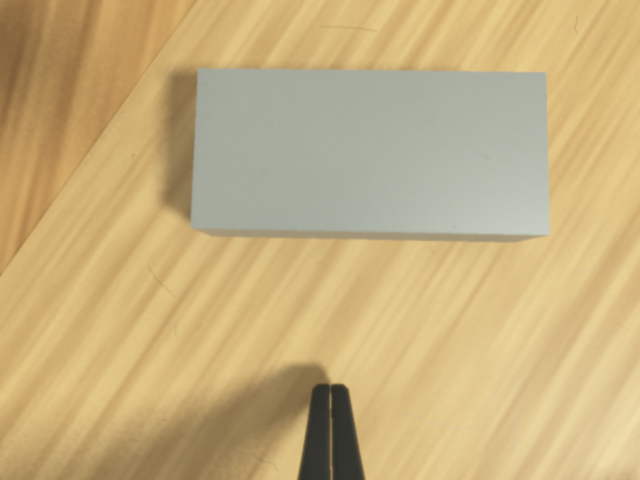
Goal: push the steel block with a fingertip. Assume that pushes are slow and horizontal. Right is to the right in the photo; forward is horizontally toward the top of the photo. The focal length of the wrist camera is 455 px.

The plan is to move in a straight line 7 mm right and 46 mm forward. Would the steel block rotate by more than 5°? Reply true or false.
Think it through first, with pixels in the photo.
The push goes from [330, 391] to [361, 186].
In the photo, it goes mostly up.
The center of mass is at [366, 161]. Projected to the push's height, it's at [364, 165].
The push's line passes through the center of mass.
Pushing up, through the center of mass, slides it with almost no turn.
Answer: false
